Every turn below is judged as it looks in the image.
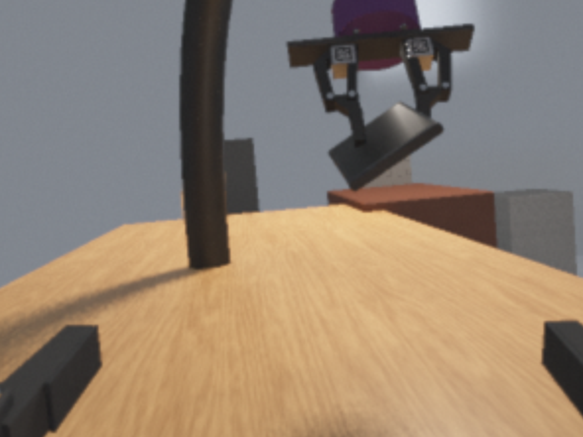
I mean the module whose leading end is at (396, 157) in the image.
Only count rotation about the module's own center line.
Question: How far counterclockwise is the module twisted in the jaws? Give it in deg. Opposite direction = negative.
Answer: 29

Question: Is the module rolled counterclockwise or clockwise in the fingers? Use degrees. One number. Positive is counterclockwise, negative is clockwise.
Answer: 29
